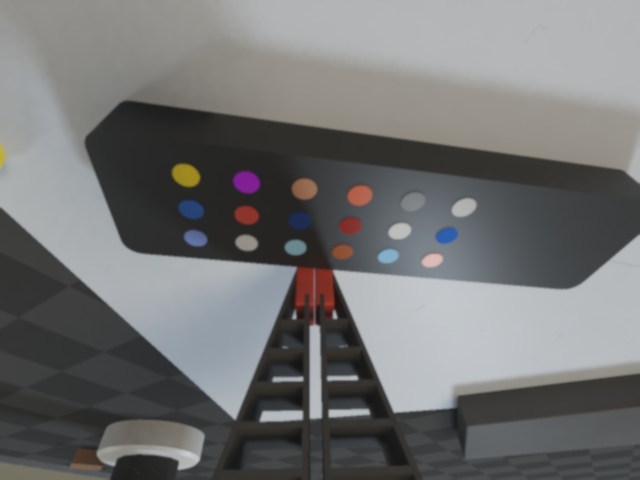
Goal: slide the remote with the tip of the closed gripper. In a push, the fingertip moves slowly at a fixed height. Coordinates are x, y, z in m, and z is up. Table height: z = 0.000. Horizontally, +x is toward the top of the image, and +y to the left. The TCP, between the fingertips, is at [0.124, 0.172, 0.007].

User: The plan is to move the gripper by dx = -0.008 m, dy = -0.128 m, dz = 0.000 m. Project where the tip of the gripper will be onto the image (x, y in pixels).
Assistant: [612, 273]

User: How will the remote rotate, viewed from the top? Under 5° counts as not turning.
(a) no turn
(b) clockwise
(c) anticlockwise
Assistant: a

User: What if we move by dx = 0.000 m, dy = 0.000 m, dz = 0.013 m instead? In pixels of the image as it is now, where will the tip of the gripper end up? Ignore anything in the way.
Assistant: [314, 291]

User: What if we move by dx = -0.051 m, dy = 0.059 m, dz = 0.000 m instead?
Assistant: [199, 332]
